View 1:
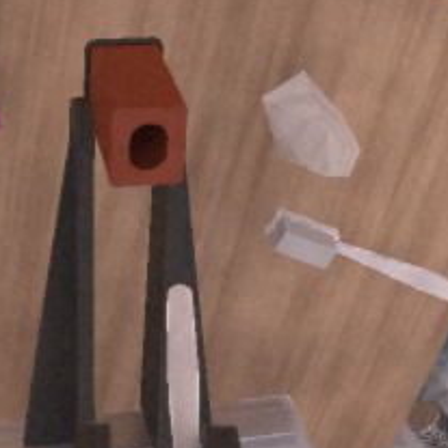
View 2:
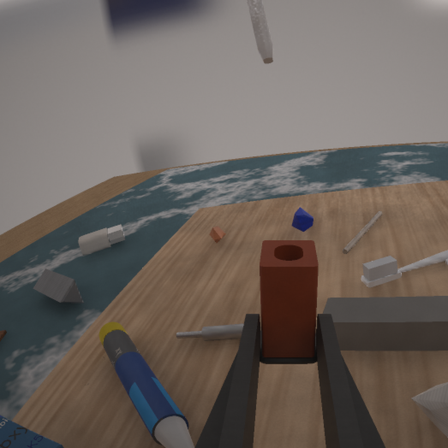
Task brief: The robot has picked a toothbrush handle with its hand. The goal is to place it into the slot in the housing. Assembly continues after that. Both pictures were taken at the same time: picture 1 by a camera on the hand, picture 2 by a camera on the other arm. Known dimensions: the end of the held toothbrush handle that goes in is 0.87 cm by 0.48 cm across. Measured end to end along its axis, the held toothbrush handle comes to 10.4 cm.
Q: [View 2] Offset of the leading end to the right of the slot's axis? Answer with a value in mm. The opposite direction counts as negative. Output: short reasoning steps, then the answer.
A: Leading end at x=268, y=60, slot at x=288, y=252
Gap along the axis ≈ 63.3 mm
Pushed straight in, it lands at x=270, y=249
Its miss has a component of 18.5 px left
Scale that way ≈ 2.91 px/mm
Offset = 18.5 / 2.91 = 6.4 mm
Answer: -6.4

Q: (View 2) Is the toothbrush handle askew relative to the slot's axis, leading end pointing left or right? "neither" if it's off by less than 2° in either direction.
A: right

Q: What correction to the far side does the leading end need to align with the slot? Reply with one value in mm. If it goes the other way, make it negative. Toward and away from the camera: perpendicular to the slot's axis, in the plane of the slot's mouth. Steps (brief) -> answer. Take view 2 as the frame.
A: View 2: leading end at x=268, y=60, slot at x=288, y=252
View 1: leading end at x=179, y=297, slot at x=148, y=147
Let g be the gap along the axis, d the offset away from view 2's camera, and s the offset to the right in view 2
s ≈ -6.4 mm
In view 2 it looks 59.3 mm out along the axis: 0.92 g + 0.39 d + 0.01 s = 59.3
In view 1 it looks 30.0 mm out along the axis: 0.54 g - 0.79 d + 0.28 s = 30.0
Solving: g = 63.3 mm, d = 3.0 mm
Answer: -3.0

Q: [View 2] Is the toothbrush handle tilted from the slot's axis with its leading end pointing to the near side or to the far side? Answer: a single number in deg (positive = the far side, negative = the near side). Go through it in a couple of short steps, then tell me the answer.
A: If it were straight, the toothbrush handle would be seen about 93° from end-on
It's seen about 111° from end-on
Its back end leans 111 - 93 = 18° to the far side, so its leading end points to the near side
Answer: -18
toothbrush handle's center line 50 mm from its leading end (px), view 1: x=185, y=418
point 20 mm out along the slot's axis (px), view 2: x=288, y=195
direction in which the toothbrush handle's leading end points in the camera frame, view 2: [0.21, 0.97, 0.11]
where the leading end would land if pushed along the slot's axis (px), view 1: x=123, y=138
